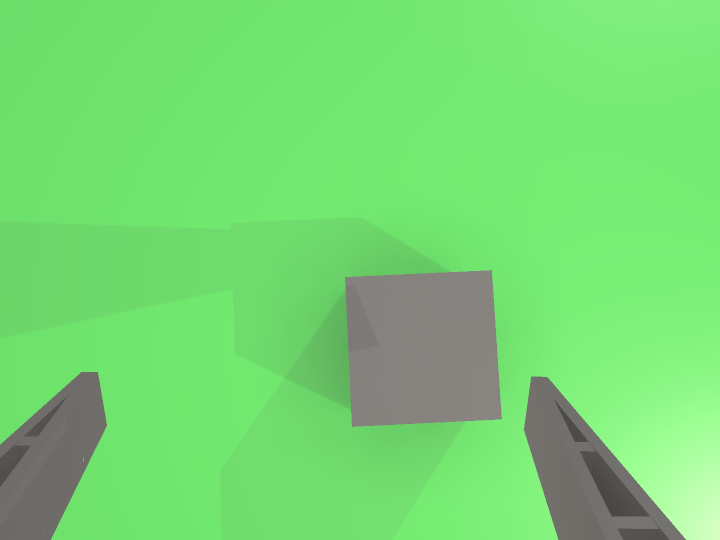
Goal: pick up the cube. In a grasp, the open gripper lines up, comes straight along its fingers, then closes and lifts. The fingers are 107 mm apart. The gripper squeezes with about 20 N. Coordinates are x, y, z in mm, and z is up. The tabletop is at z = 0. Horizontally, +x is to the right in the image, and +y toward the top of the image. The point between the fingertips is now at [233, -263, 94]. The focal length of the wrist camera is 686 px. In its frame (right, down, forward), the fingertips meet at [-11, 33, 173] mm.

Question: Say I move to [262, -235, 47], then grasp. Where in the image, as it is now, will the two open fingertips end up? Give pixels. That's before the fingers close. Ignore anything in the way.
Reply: [246, 297] and [576, 300]

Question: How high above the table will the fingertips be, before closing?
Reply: 47 mm

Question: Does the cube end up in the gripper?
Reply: Yes
